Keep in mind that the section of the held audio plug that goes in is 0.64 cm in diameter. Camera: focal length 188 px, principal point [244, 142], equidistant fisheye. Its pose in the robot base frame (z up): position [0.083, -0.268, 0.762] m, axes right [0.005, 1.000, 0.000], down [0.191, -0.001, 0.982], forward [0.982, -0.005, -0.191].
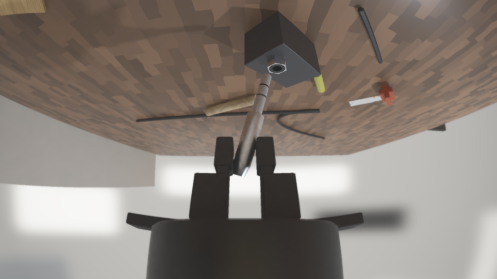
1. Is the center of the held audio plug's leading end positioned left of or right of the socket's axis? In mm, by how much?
left, 6.9 mm
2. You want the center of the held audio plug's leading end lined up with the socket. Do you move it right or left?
right
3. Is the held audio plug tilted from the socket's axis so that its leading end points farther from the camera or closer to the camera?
farther
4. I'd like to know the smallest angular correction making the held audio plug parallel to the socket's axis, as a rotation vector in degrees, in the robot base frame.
[-16, 1, 0]
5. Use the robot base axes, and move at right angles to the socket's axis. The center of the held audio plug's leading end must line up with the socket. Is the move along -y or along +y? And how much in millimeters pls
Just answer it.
+y, 6.9 mm
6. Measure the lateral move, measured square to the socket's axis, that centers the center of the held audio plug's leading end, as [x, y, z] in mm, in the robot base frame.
[-0.9, 6.9, 0.0]
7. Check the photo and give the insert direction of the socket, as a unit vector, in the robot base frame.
[0.00, 0.00, -1.00]
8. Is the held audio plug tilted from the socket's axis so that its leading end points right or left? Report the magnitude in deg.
right, 15°
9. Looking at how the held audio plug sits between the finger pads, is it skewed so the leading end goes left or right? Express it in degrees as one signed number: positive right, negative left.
16
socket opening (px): [277, 68]
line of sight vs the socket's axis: 57°
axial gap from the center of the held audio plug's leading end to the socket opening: 4.7 mm
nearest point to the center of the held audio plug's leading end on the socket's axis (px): [277, 74]
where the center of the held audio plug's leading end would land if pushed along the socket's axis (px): [266, 69]
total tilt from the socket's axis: 16°
